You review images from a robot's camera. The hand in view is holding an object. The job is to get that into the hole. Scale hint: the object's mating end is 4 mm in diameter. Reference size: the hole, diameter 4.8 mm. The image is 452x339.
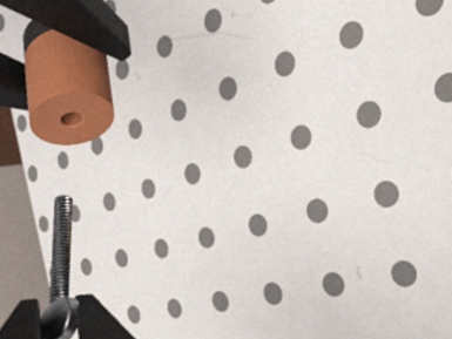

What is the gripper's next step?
Tilt the object's rear end 6.6° to the right, pivoting on its tip. Move the object 3 mm to the right and 1 mm nearer to the camera. Then push it straight in.
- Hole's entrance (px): (71, 119)
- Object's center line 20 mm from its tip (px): (59, 284)
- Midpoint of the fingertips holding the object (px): (57, 311)
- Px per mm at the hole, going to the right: 4.6
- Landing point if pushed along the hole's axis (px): (56, 125)
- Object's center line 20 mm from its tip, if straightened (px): (71, 285)
